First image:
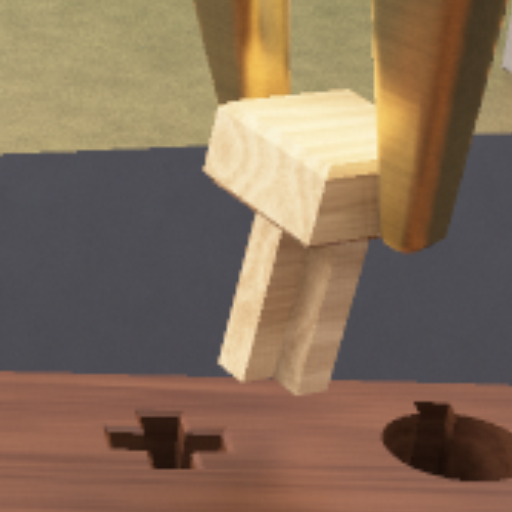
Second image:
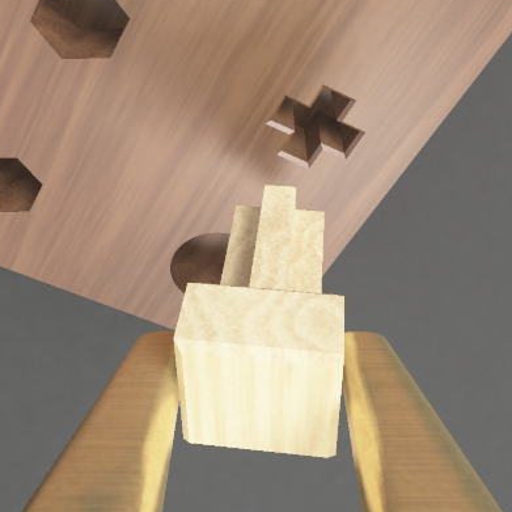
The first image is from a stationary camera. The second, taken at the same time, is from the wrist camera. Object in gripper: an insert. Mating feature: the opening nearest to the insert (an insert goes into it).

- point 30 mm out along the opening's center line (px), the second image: (334, 273)
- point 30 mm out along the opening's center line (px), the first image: (197, 194)
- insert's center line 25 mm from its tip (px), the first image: (329, 162)
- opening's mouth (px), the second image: (315, 128)
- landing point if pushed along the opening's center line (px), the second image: (278, 177)
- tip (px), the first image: (275, 364)
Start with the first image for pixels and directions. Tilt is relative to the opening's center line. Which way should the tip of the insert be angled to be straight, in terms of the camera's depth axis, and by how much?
Toward the camera, 3.0°
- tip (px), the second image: (279, 219)
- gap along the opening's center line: 10 mm
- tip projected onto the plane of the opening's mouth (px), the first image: (264, 443)
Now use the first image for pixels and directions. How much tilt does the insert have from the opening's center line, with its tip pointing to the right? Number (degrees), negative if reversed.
-6.0
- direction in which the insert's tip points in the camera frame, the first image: [-0.13, 0.85, 0.52]
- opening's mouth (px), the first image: (168, 438)
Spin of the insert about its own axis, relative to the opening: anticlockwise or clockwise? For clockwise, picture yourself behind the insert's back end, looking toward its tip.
anticlockwise
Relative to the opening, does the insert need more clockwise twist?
Yes.
